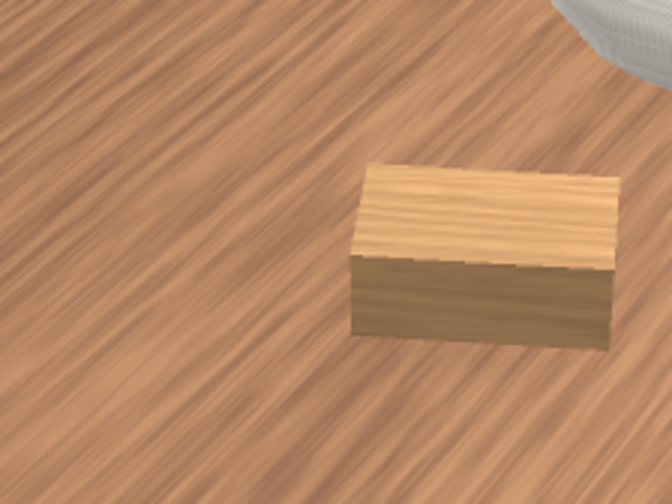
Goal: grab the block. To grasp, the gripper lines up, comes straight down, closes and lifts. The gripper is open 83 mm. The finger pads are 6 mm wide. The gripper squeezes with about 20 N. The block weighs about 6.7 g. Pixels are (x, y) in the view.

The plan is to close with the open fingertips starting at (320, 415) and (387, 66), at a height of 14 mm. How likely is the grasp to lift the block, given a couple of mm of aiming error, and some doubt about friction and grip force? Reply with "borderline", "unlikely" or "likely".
borderline
